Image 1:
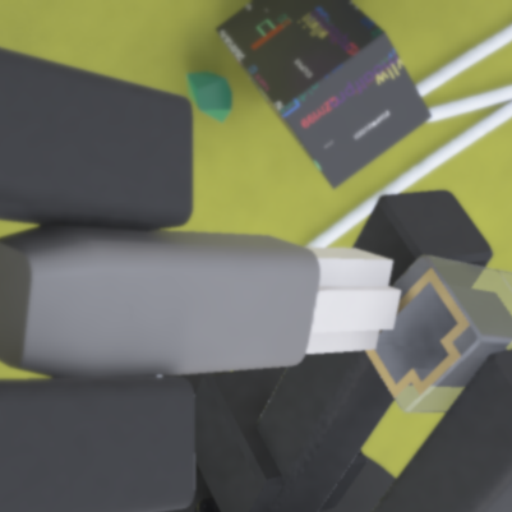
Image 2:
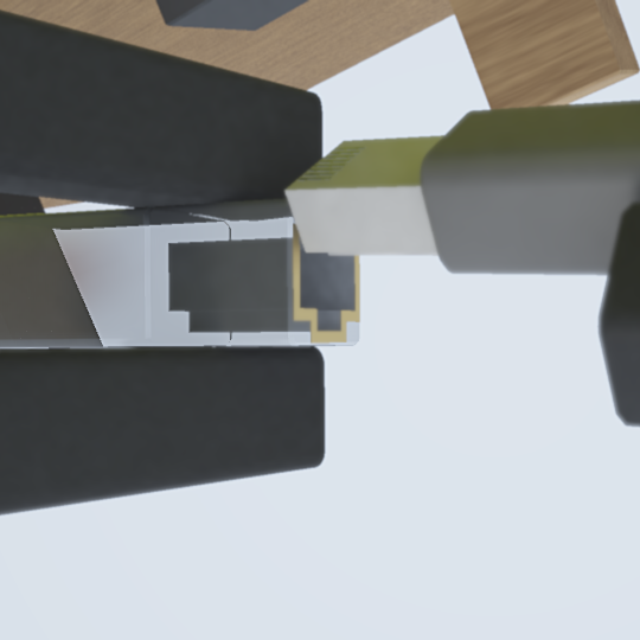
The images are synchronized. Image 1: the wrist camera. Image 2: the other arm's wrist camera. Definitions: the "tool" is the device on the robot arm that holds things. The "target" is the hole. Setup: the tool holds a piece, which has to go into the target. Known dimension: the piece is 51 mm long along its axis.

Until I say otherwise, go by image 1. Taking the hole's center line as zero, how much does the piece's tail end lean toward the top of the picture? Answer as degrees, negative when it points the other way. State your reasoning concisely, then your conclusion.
Tip at x=366, y=298
50 mm back along its center line: x=8, y=303
If it were straight, that would be at x=21, y=250
The difference has a component of 54.2 px toward the bottom of the picture
At about 10.82 px/mm, that's 54.2 / 10.82 = 5.0 mm
Its tail end leans asin(5.0 / 50) = 6° that way, so its tip points toward the top of the picture
Answer: -6
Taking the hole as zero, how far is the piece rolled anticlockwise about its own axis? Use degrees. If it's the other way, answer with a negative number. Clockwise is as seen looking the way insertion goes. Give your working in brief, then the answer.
Across its tip, its midline runs from x=358, y=341 to x=375, y=254
Matched to the hole, that would run from x=342, y=327 to x=392, y=267
So it's rolled about 34° anticlockwise
Answer: +34
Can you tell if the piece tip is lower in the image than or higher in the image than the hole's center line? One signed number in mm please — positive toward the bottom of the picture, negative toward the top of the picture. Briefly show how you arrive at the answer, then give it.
Tip at x=366, y=298, hole at x=412, y=333
Gap along the axis ≈ 0.8 mm
Pushed straight in, it lands at x=370, y=299
Its miss has a component of 29.1 px toward the top of the picture
Scale that way ≈ 7.9 px/mm
Offset = 29.1 / 7.9 = 3.7 mm
Answer: -3.7
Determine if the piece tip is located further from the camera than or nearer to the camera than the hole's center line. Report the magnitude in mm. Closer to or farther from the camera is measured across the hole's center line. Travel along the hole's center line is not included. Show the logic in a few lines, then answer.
Image 1: tip at x=366, y=298, hole at x=412, y=333
Image 2: tip at x=323, y=194, hole at x=328, y=276
Let g be the gap along the axis, d the offset away from image 1's camera, and s the offset downward in image 1
s ≈ -3.7 mm
In image 1 it looks 6.4 mm out along the axis: 0.6 g + 0.8 d + 0.02 s = 6.4
In image 2 it looks -0.2 mm out along the axis: 0.88 g - 0.3 d - 0.36 s = -0.2
Solving: g = 0.8 mm, d = 7.5 mm
Answer: further, 7.5 mm
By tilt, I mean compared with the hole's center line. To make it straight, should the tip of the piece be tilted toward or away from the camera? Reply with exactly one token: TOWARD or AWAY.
AWAY
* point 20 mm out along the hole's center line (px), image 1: x=303, y=322
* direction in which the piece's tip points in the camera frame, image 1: [0.68, -0.05, 0.74]
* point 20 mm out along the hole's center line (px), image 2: x=514, y=270
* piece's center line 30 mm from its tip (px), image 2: x=612, y=187
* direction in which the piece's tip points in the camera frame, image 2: [-0.91, -0.04, 0.40]
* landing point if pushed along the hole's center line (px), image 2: x=316, y=195
